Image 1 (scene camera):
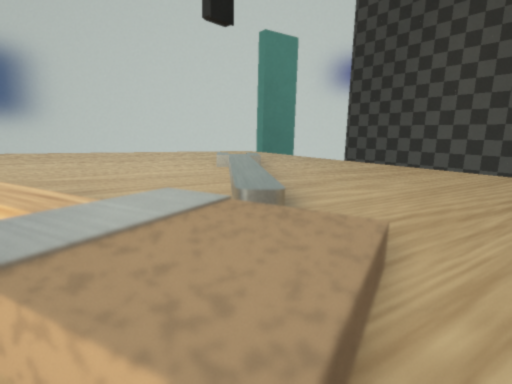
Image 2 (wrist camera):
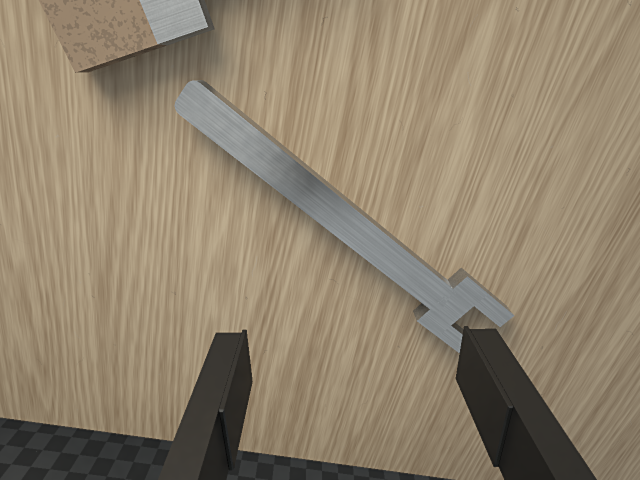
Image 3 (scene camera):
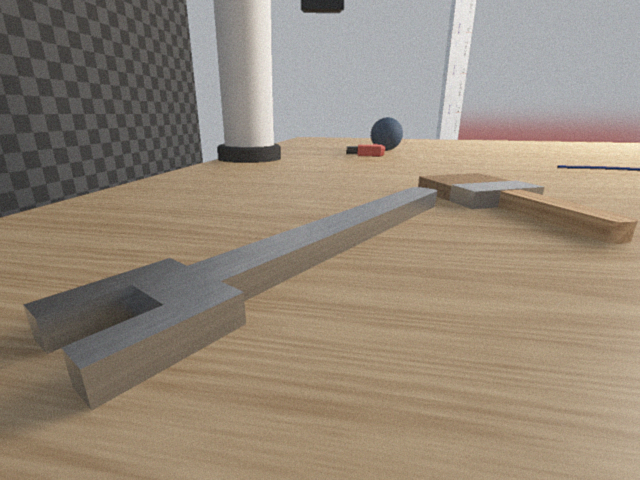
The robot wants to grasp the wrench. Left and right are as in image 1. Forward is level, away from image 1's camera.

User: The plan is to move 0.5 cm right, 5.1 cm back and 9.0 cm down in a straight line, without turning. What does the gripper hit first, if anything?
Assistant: Nothing
